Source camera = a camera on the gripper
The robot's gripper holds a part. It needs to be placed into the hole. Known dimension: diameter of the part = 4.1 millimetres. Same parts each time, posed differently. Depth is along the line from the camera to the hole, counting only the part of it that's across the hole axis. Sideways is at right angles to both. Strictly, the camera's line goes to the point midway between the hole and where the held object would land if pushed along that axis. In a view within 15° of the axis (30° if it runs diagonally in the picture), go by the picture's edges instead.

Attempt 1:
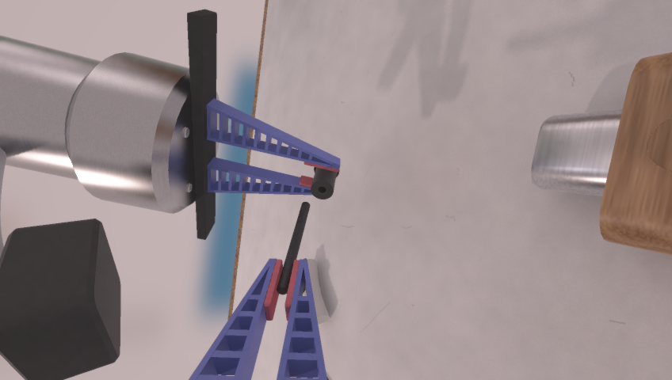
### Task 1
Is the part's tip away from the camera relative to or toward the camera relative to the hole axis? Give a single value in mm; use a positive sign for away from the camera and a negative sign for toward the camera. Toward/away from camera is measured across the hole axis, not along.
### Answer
-6
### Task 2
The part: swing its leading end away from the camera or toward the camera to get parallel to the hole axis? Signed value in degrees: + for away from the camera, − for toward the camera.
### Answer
0
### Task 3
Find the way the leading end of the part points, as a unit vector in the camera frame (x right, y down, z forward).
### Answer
[0.09, -0.58, 0.81]

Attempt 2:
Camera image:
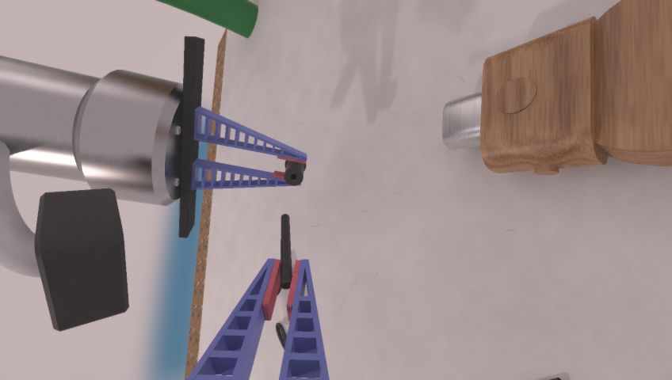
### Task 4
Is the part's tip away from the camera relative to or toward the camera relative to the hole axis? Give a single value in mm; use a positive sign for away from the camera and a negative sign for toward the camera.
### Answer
-4
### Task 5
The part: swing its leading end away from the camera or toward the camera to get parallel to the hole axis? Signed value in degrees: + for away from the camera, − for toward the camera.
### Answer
-4
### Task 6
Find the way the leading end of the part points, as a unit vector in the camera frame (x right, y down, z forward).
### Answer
[-0.17, -0.40, 0.90]

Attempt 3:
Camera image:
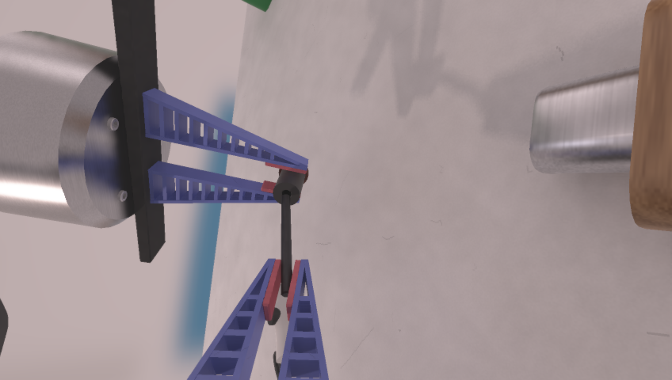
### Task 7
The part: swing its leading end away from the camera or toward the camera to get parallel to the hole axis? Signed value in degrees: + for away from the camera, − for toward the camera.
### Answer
10
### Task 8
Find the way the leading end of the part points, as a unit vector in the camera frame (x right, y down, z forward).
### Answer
[-0.13, -0.69, 0.71]

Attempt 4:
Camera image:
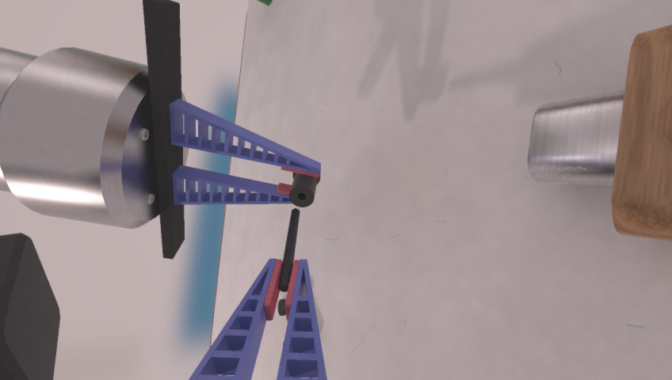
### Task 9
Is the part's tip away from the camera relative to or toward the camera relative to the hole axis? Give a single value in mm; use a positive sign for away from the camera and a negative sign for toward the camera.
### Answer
3
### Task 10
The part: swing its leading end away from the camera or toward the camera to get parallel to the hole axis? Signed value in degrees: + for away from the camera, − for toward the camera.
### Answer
-4
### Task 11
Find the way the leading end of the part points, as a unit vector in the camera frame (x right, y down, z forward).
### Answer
[-0.04, -0.48, 0.88]

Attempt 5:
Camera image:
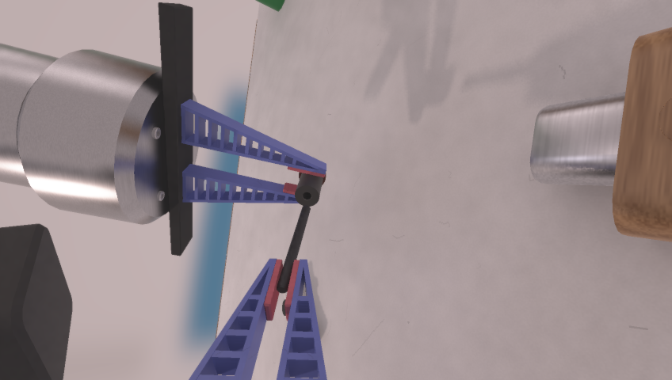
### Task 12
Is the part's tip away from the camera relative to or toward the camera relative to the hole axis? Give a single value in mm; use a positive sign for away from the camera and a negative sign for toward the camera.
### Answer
-1
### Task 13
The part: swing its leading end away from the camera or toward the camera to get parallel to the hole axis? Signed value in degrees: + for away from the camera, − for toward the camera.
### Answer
2
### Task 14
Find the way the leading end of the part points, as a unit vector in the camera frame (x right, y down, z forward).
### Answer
[0.09, -0.53, 0.84]
